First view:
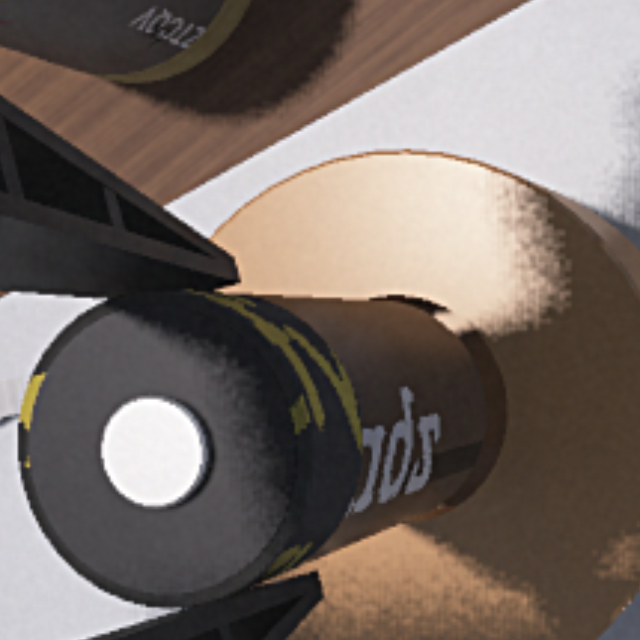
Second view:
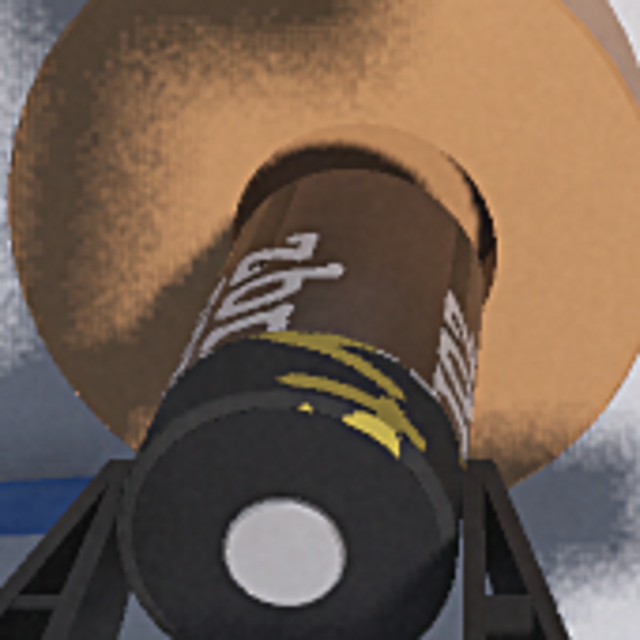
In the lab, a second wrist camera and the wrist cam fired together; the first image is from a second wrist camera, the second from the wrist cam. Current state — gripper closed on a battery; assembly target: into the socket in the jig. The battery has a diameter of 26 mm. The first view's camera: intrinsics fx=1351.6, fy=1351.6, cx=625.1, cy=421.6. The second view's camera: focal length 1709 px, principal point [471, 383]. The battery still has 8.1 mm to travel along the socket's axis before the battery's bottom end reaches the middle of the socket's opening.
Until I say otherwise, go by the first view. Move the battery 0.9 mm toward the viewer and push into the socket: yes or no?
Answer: No. That move goes the wrong way. Shift the battery 0.9 mm away from the viewer. Then push it straight in.
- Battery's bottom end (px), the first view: [380, 411]
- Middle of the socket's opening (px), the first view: [396, 409]
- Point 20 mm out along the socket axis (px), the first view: [333, 421]
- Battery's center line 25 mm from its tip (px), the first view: [290, 427]
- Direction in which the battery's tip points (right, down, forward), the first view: [0.18, -0.07, 0.98]
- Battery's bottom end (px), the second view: [356, 289]
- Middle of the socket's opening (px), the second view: [364, 251]
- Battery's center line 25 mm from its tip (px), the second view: [326, 399]
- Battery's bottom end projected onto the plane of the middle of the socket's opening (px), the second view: [364, 259]
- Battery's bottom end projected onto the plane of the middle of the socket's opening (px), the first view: [403, 407]

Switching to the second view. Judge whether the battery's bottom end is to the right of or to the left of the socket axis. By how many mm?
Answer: 0.3 mm right
